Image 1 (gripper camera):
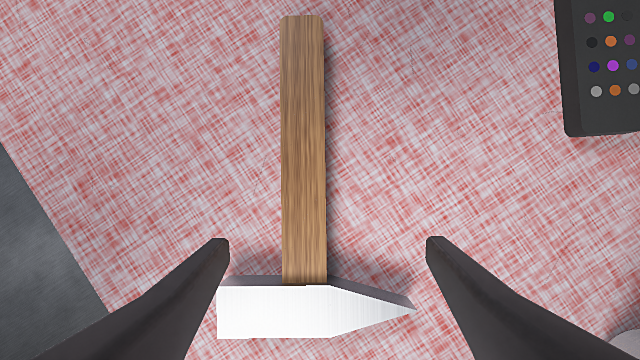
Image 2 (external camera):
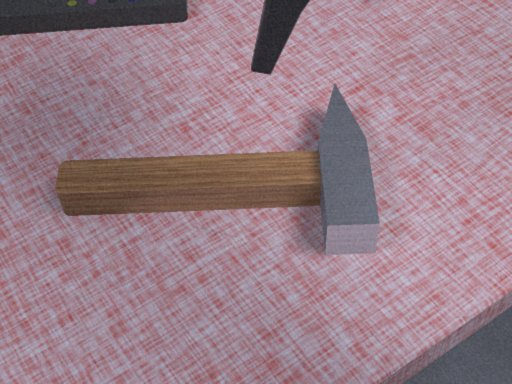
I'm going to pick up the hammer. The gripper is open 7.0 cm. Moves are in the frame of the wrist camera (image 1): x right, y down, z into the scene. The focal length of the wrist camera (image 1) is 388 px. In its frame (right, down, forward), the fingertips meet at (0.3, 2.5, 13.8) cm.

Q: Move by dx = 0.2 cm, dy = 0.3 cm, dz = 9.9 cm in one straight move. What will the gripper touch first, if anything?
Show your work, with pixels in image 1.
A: Path of the gripper's tip: (327, 250) to (326, 225)
Height above the table: 13.1 cm to 3.2 cm
Nothing is in the way.
Answer: Nothing

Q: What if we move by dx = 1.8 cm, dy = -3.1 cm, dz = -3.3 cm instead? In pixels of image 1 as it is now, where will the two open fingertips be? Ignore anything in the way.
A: (266, 158) and (523, 155)

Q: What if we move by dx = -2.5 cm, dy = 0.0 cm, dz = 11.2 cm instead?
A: (231, 219) and (339, 218)

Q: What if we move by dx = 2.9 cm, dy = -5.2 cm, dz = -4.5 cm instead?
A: (307, 68) and (600, 63)

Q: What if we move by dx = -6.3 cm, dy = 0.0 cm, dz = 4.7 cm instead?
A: (120, 232) and (266, 231)

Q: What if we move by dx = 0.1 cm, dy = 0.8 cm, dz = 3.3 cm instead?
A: (248, 255) and (407, 254)

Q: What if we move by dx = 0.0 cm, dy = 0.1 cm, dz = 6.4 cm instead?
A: (258, 229) and (392, 228)

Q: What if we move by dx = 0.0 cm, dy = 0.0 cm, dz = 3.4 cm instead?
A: (247, 236) and (404, 235)
